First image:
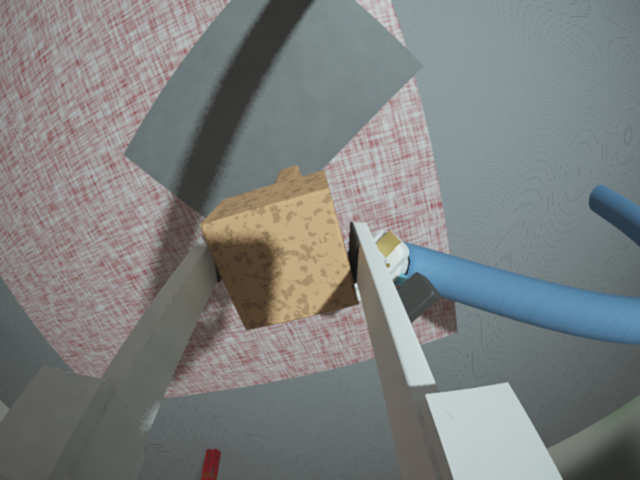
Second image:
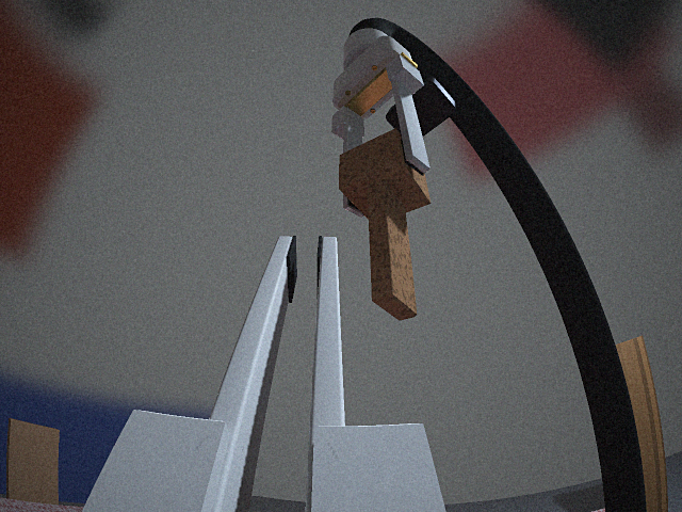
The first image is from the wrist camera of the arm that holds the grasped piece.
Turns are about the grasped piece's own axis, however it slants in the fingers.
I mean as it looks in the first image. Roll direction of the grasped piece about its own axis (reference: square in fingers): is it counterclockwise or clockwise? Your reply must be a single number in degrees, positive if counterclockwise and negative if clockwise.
+16

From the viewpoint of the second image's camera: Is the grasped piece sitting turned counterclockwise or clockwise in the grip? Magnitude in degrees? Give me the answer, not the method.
clockwise, 16°

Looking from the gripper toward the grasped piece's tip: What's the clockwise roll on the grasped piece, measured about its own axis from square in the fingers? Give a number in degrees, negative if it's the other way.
-16

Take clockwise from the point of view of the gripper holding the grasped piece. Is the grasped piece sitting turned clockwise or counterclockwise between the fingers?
counterclockwise
